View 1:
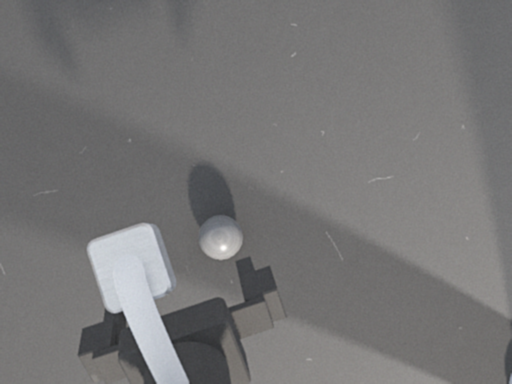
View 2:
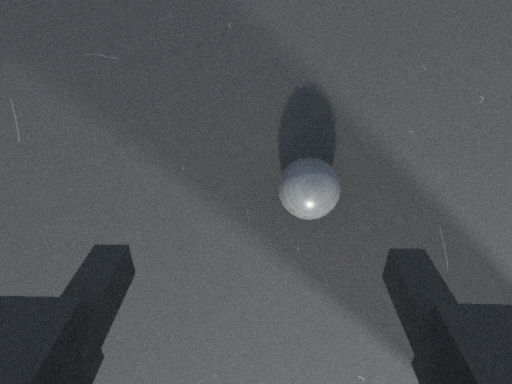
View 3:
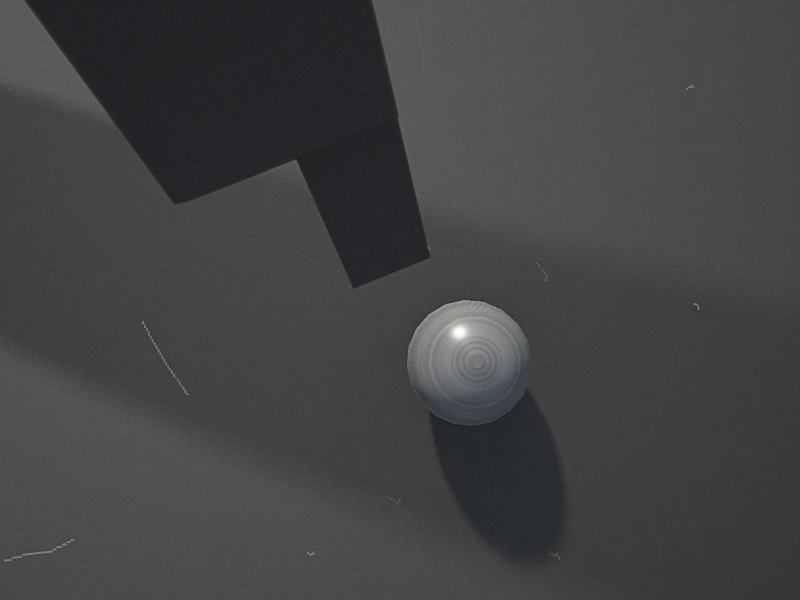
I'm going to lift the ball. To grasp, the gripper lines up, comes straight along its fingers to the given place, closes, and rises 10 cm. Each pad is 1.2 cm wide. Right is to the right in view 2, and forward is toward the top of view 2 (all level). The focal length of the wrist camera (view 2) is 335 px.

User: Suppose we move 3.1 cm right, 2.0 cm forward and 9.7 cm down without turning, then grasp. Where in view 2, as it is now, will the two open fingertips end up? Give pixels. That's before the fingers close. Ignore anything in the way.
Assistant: (242, 193) and (378, 195)

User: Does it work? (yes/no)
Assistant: yes
